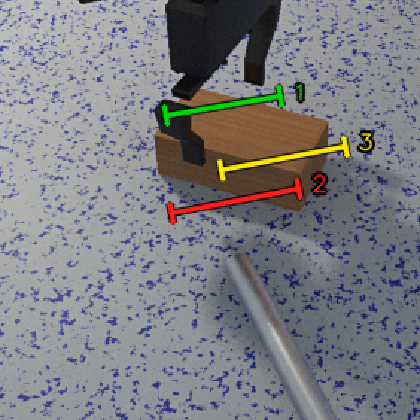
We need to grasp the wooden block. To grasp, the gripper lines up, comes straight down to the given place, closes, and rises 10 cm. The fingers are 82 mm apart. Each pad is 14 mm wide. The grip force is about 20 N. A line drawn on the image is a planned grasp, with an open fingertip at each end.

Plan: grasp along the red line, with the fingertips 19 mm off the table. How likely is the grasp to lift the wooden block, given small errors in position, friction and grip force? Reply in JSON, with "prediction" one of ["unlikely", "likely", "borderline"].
{"prediction": "unlikely"}
